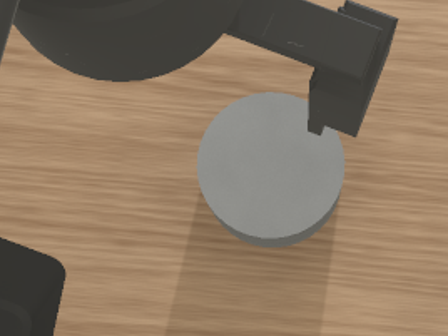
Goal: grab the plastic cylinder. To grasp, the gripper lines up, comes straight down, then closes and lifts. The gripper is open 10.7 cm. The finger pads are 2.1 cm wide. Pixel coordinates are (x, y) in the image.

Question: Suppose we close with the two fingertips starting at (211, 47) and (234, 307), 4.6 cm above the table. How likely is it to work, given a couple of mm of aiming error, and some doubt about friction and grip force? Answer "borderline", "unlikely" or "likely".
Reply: unlikely
